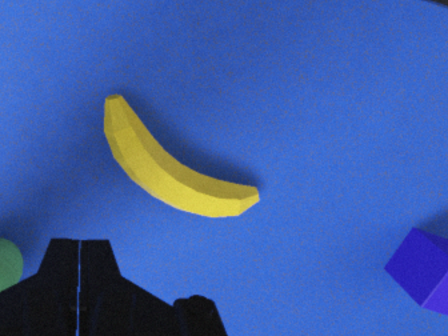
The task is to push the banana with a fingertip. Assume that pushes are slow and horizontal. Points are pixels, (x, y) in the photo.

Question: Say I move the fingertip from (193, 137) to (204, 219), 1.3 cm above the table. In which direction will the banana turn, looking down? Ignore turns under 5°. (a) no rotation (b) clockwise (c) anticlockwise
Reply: b
